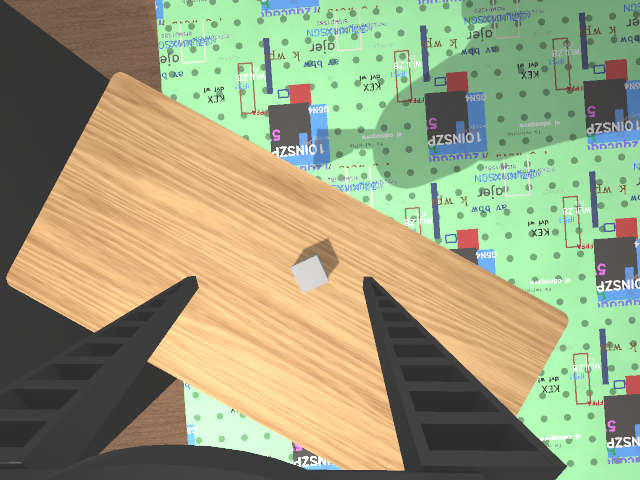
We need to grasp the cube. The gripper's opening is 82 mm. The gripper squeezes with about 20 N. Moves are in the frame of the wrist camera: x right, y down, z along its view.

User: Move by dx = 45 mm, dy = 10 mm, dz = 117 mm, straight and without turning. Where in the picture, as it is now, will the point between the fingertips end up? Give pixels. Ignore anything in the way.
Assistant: (345, 270)

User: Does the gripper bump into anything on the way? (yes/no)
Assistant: yes

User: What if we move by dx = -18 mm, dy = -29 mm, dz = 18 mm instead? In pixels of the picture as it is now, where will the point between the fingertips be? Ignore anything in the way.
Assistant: (253, 226)

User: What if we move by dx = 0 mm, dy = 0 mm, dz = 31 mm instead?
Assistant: (288, 273)

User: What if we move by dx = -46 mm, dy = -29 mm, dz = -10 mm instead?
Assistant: (173, 221)

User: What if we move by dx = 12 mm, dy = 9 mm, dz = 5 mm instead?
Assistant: (304, 298)
